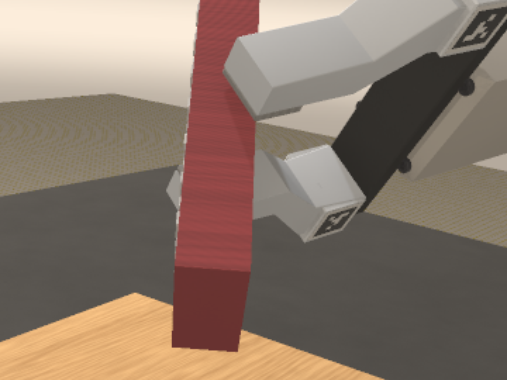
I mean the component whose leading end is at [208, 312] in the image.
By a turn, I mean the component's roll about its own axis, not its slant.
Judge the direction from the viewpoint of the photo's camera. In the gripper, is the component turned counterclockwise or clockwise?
counterclockwise
